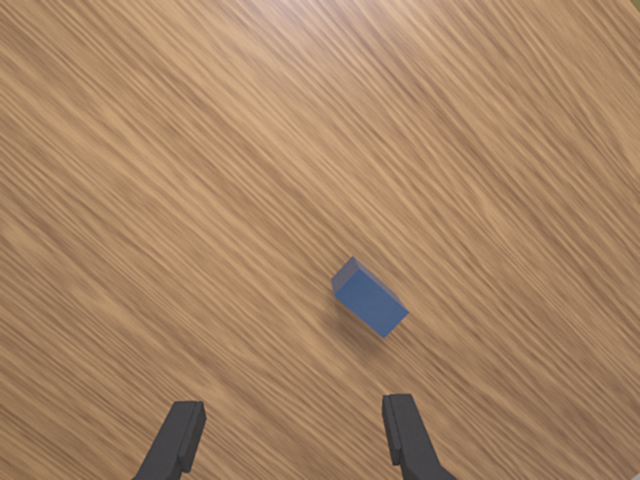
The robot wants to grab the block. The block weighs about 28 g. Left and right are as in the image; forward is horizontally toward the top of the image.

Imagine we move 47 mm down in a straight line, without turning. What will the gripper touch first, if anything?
Nothing
